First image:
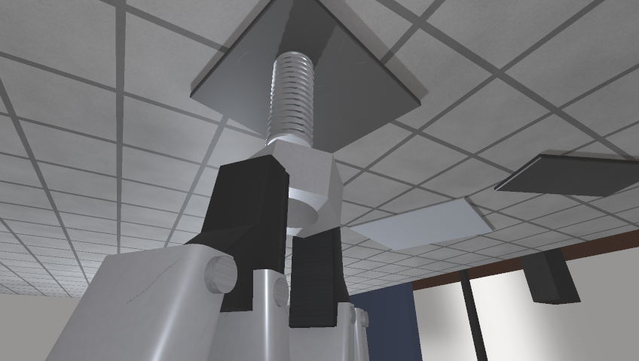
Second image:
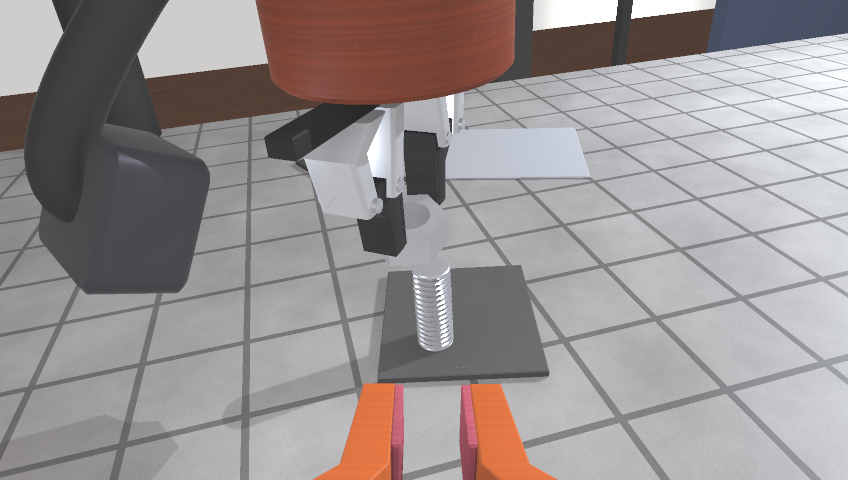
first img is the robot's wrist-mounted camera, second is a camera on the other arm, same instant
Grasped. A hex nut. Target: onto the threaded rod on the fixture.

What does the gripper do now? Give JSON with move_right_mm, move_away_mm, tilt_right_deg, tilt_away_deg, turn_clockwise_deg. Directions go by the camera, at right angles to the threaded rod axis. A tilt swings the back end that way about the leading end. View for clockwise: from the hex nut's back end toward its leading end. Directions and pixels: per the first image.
{"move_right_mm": -2.3, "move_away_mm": 7.3, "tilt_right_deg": 7, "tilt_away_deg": 6, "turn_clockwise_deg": 0}
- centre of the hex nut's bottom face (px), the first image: x=295, y=172
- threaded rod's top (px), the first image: x=289, y=149
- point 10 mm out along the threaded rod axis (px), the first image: x=287, y=175
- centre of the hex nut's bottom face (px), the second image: x=410, y=243
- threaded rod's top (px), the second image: x=430, y=266
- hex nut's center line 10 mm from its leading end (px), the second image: x=408, y=223
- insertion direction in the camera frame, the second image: [0.06, 0.85, 0.52]
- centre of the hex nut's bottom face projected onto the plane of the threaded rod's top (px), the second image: x=413, y=271
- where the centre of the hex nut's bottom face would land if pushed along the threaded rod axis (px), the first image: x=297, y=136
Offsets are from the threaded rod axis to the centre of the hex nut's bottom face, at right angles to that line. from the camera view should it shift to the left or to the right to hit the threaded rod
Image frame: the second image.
to the right
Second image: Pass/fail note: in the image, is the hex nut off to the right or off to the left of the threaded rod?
Off to the left
